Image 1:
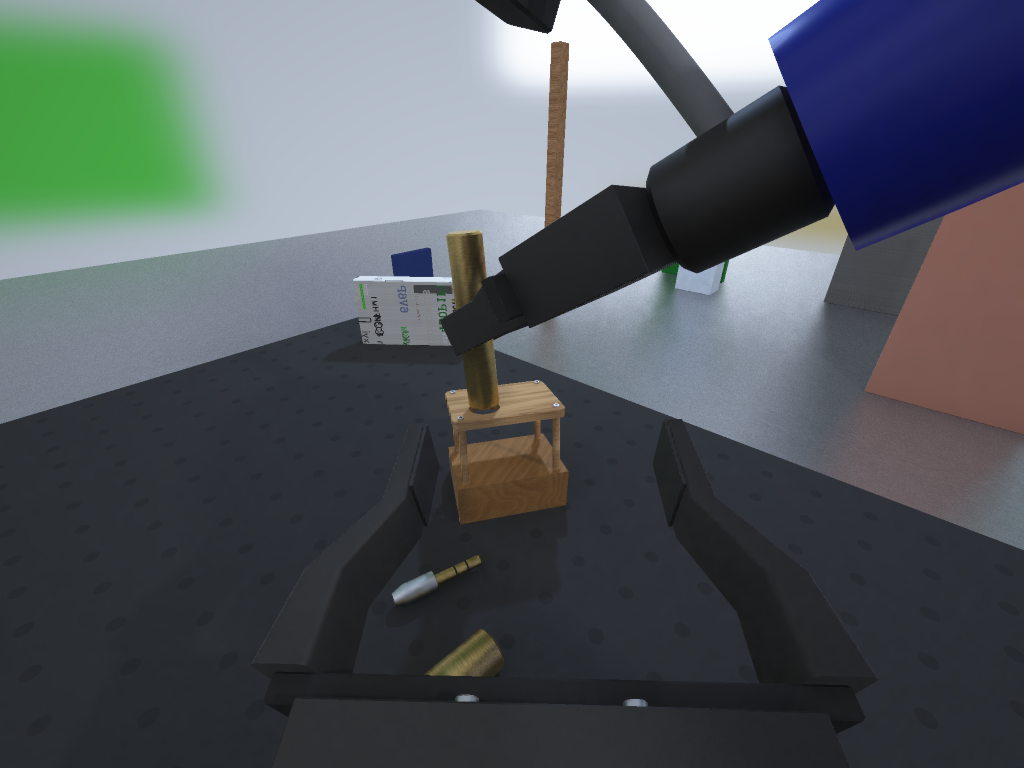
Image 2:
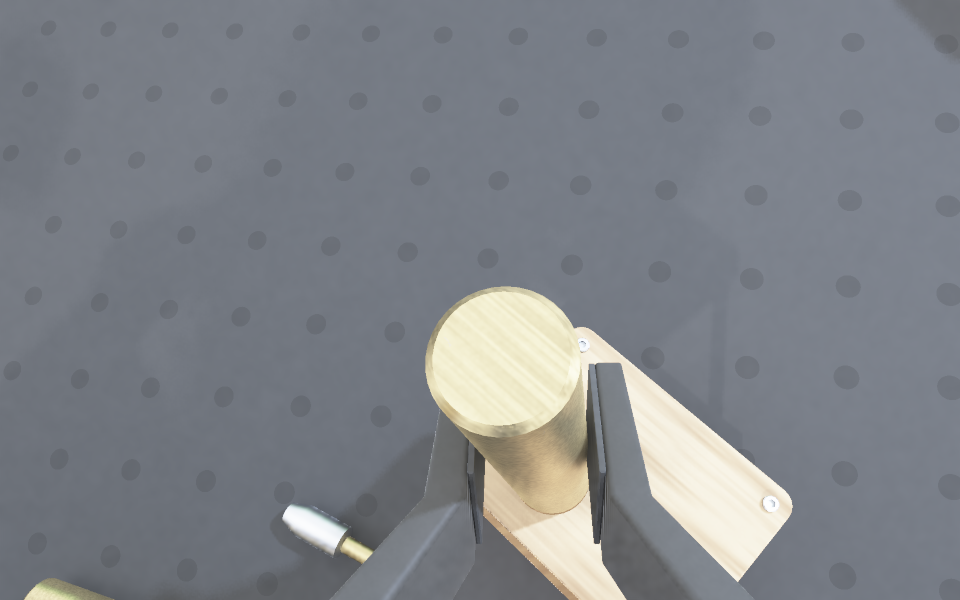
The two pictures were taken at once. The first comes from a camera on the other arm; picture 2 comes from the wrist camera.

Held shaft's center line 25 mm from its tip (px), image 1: [480, 369]
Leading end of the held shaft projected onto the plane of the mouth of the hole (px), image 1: [484, 407]
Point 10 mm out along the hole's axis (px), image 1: [483, 393]
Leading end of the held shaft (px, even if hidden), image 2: [551, 473]
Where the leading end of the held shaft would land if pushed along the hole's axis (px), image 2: [551, 475]
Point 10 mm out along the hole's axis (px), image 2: [552, 469]
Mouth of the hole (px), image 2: [551, 474]
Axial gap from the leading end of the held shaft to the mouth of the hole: 3 mm
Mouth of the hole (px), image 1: [484, 407]
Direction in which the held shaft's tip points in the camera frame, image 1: [0.08, 0.90, 0.42]
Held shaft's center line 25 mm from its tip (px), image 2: [545, 458]
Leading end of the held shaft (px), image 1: [484, 403]
